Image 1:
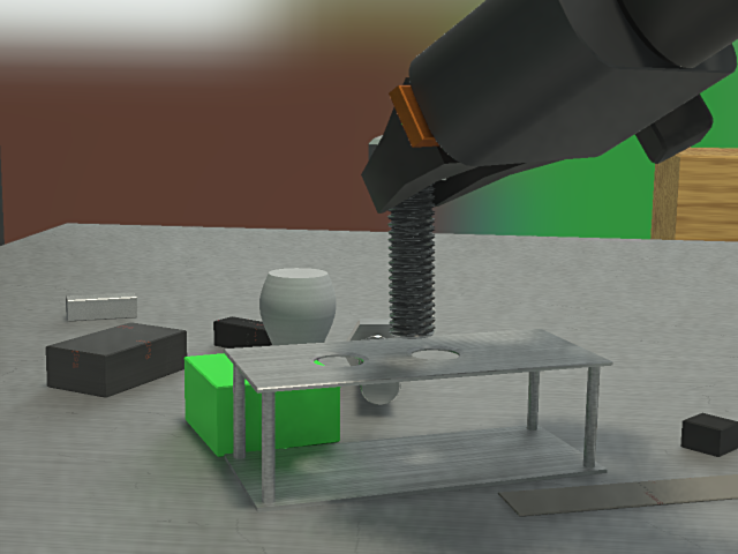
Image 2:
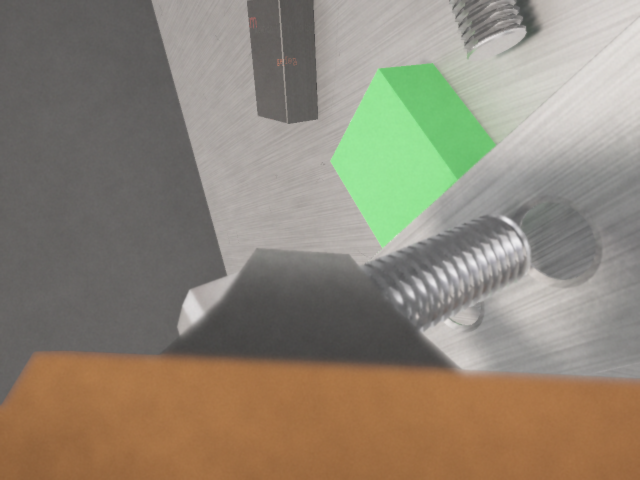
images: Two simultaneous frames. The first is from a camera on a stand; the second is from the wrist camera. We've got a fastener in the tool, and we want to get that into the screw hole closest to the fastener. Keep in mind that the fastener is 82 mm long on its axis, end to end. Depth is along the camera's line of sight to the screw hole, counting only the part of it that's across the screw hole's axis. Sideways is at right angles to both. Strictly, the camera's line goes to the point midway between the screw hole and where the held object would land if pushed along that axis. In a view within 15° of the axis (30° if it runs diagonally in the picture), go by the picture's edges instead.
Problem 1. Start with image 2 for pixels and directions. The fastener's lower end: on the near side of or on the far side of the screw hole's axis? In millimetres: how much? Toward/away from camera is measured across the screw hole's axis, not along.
9.1 mm to the far side
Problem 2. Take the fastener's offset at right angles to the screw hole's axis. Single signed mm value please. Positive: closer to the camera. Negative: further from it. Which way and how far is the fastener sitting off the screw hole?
-9.1
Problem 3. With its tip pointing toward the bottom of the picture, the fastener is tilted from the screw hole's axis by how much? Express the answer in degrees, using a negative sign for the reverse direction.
-1.7
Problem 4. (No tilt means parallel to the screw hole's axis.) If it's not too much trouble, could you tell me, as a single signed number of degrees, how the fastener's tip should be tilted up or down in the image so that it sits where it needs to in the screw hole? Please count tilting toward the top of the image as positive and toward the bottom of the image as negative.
-1.7°
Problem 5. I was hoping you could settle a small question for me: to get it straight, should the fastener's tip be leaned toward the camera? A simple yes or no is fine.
No
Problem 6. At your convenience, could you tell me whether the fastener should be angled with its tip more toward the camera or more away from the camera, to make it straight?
Away
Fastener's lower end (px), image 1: (412, 333)
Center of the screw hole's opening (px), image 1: (435, 352)
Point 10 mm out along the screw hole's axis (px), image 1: (435, 329)
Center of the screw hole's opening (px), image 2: (552, 242)
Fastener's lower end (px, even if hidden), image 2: (500, 247)
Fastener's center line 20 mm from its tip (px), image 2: (446, 272)
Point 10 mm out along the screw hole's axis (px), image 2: (528, 253)
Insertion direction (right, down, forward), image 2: [0.83, -0.26, 0.49]
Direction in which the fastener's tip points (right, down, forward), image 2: [0.84, -0.30, 0.46]
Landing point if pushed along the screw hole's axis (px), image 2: (518, 240)
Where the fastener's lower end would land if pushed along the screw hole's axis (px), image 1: (411, 351)
